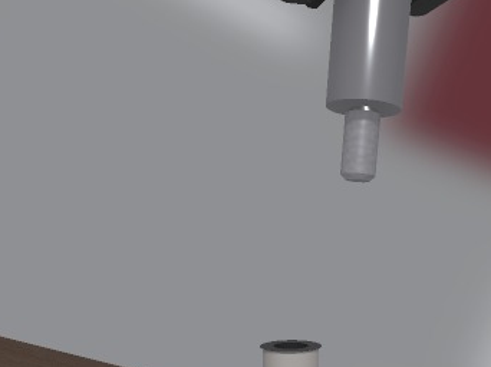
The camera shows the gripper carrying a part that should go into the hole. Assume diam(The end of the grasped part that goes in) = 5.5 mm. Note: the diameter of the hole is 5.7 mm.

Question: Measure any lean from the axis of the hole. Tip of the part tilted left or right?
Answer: Left
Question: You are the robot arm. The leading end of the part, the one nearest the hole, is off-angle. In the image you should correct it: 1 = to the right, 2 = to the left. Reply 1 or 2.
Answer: 1
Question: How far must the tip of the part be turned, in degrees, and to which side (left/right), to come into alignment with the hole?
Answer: 4 degrees, right
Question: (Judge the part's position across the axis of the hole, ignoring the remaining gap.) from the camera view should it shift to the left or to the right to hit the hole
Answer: to the left
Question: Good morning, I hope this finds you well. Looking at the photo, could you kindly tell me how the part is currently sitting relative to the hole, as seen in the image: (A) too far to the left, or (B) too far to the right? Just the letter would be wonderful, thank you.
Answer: B
